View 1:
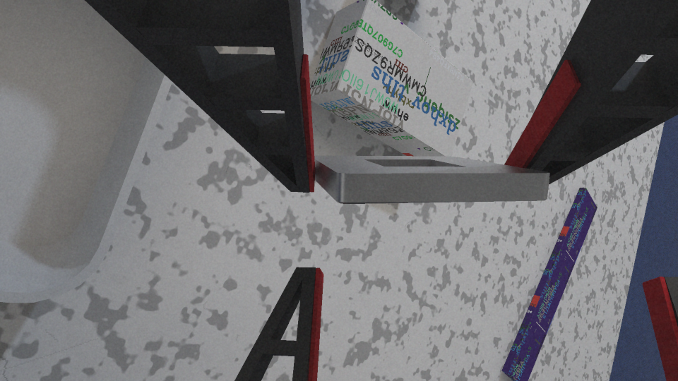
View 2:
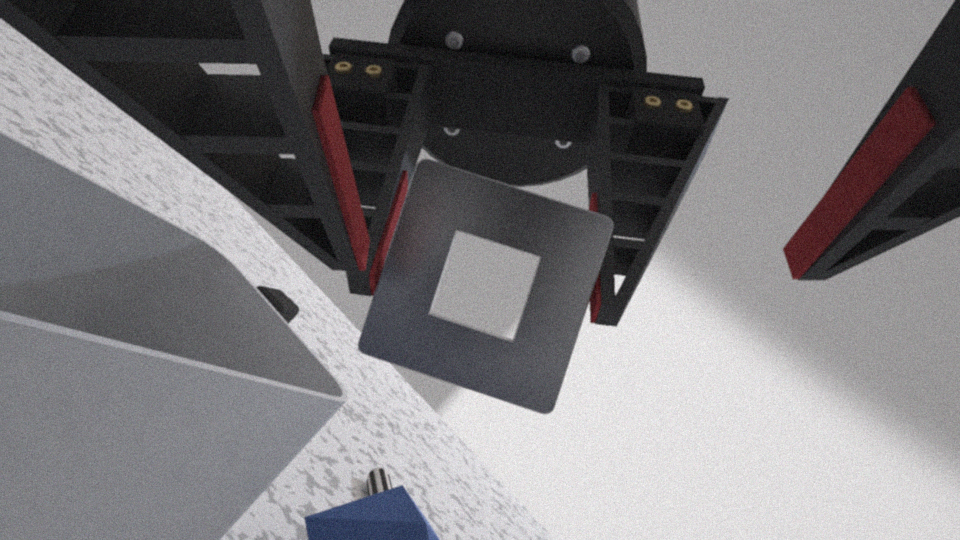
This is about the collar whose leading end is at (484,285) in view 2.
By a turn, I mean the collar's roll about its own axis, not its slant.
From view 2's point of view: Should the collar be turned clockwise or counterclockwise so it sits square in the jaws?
counterclockwise
